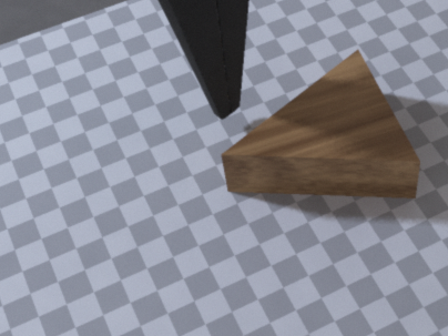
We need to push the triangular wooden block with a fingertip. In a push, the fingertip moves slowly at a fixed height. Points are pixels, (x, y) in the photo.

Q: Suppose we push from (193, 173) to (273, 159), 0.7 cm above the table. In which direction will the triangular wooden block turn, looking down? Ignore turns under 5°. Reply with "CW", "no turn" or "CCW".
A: CCW
